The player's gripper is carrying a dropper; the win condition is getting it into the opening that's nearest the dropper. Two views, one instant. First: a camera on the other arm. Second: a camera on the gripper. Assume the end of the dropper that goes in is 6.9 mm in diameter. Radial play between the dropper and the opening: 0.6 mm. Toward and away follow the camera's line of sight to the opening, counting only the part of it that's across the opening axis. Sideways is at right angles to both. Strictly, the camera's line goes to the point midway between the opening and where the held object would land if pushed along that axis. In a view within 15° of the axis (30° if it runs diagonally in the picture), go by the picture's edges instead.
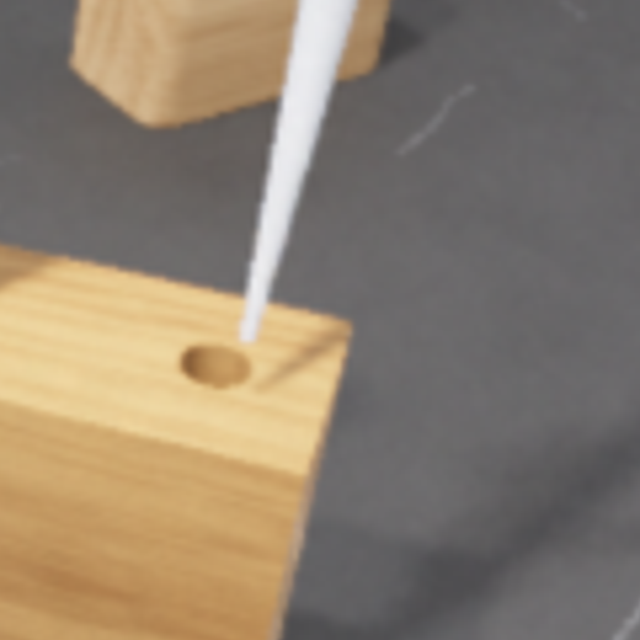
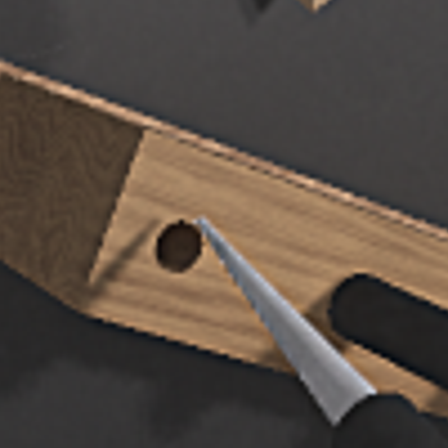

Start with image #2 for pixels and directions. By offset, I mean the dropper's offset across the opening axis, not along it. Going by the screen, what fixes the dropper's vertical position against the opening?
Bring it lower
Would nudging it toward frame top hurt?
Yes
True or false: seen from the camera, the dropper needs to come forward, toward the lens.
False
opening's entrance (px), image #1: (215, 365)
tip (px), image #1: (247, 337)
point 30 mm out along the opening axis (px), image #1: (260, 126)
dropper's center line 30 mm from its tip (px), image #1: (314, 58)
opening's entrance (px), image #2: (178, 247)
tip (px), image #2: (199, 221)
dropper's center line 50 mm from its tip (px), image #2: (352, 405)
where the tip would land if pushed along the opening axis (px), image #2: (173, 208)
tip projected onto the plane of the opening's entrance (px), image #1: (235, 399)
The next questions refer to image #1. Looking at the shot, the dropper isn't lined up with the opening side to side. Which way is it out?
Right
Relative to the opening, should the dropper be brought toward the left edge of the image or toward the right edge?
It should be brought toward the left edge.
